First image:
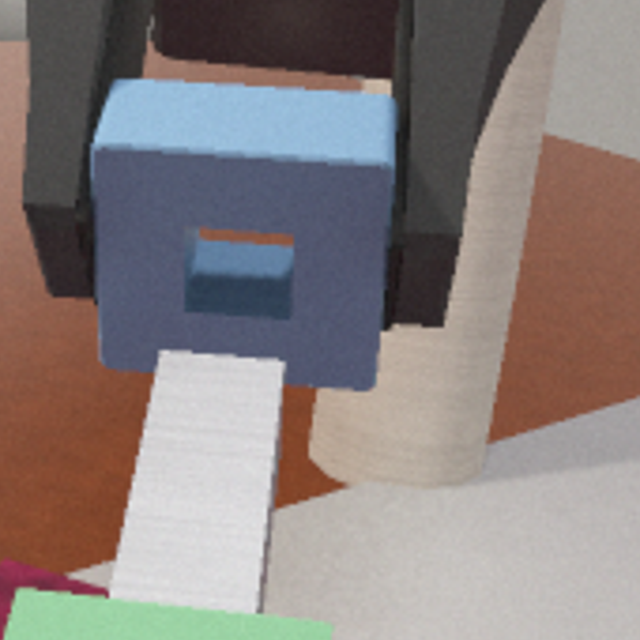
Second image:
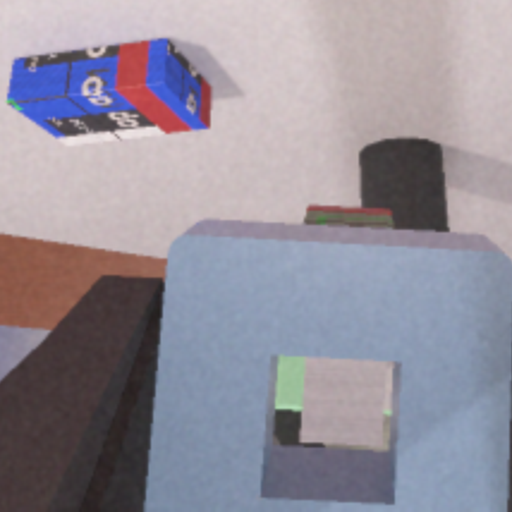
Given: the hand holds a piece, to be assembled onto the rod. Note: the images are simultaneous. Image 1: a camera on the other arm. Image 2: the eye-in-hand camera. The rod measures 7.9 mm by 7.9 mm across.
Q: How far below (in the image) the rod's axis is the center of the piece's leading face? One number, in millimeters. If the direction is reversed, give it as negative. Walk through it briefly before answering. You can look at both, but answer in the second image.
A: Leading end at [334, 386], rod at [343, 400]
Gap along the axis ≈ 22.0 mm
Pushed straight on, it lands at [337, 320]
Its miss has a component of 79.6 px up in the image
Scale that way ≈ 10.95 px/mm
Offset = 79.6 / 10.95 = 7.3 mm
Final answer: -7.3
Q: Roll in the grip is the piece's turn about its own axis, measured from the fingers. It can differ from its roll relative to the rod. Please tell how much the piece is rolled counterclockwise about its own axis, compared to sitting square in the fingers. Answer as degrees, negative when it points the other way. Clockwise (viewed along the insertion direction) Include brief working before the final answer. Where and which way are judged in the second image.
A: Across its leading end, its midline runs from [179, 378] to [488, 394]
Square in the fingers, that would run from [179, 378] to [488, 394]
So it's rolled about 0°
Final answer: 0
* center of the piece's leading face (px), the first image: [238, 274]
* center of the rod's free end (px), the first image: [221, 401]
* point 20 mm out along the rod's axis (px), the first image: [250, 217]
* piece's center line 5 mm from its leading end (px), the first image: [244, 236]
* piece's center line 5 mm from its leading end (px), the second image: [333, 406]
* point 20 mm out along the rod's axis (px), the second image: [342, 480]
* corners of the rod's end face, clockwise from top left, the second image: [305, 354], [386, 359], [382, 446], [300, 442]
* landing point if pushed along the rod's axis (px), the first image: [205, 478]
